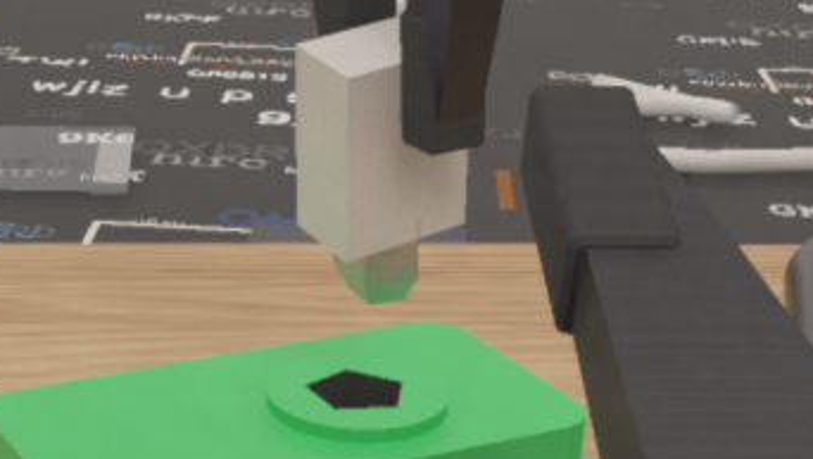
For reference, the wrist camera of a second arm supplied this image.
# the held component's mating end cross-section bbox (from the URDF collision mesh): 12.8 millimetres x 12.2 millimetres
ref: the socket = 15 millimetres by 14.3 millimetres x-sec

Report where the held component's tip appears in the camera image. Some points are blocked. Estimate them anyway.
(379, 289)
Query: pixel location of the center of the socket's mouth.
(357, 390)
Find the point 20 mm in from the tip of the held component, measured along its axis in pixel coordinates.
(381, 167)
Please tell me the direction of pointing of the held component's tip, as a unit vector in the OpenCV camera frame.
[0.03, 0.90, 0.44]
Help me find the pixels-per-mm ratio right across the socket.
6.8
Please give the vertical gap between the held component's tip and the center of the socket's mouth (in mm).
16.2
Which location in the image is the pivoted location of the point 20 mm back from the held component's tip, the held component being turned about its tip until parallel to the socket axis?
(385, 157)
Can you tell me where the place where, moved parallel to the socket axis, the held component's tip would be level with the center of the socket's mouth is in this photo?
(374, 392)
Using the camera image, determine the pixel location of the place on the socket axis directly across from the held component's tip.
(361, 287)
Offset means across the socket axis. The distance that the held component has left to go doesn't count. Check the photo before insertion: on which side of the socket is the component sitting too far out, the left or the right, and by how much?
The right, 2.6 mm
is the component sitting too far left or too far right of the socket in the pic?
too far right
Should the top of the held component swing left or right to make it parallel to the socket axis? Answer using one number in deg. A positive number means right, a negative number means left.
+1
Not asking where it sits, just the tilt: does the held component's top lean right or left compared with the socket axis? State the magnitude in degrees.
1° left
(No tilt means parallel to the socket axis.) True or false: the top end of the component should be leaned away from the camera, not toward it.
True
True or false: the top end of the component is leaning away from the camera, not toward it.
False
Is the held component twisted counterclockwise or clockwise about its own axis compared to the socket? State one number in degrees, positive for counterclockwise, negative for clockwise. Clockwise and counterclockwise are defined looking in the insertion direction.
+5
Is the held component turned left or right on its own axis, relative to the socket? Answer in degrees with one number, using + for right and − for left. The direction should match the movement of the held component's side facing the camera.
+5
